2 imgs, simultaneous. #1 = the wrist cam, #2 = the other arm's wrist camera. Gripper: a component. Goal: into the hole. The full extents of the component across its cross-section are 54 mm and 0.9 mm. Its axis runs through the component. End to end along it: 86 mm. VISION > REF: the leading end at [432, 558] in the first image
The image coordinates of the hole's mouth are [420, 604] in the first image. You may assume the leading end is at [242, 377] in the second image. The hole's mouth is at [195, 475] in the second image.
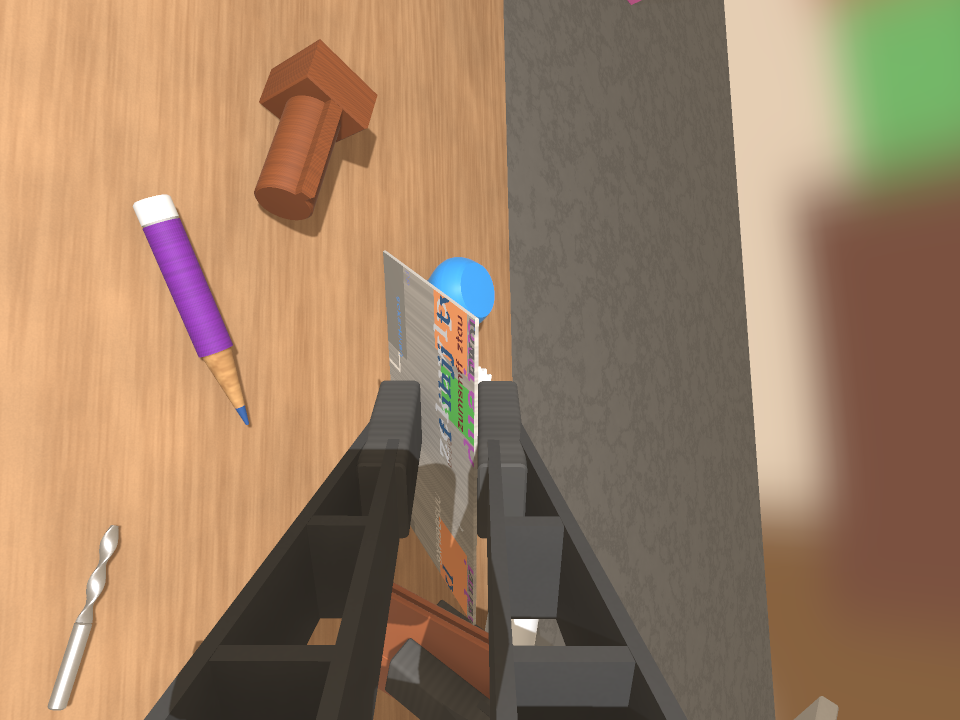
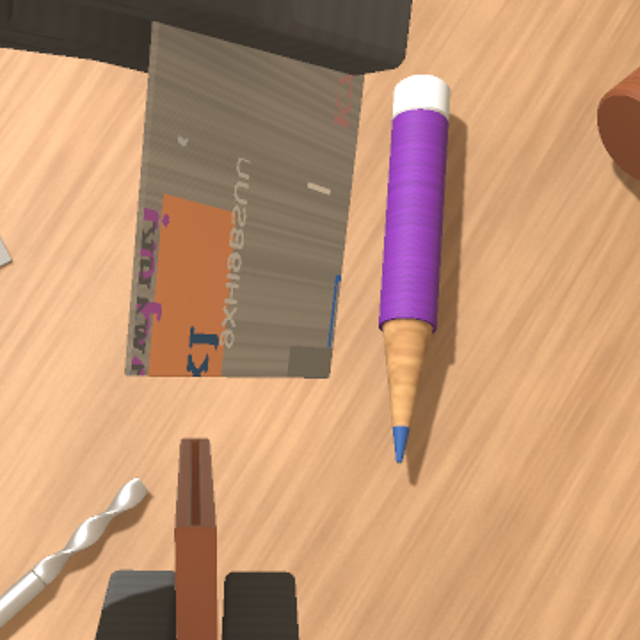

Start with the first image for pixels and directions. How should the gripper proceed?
Tilt the component's rear end 7 deg to the near side, pivoting on its leading end. Twist it 32 deg counterclockwise, as seen from its rear end. Shift the component 4.1 mm left and 5.1 mm to the near side. Then slide it straight in.
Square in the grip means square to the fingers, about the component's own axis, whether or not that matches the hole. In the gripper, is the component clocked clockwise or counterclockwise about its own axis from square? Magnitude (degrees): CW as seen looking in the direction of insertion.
27 deg counterclockwise
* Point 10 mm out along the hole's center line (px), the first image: [419, 582]
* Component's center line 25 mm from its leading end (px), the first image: [430, 489]
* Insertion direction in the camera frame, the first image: [-0.02, 0.84, 0.55]
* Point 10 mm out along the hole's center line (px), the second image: [194, 403]
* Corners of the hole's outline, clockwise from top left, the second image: [191, 441], [199, 441], [200, 521], [190, 522]
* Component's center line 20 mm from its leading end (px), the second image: [257, 226]
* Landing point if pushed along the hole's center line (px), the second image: [242, 475]
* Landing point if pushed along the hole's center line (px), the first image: [433, 588]
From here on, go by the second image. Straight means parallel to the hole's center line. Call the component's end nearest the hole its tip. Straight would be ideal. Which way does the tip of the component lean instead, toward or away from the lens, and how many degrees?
Toward the lens, 4°
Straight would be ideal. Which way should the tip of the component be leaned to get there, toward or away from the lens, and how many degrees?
Away from the lens, 4°
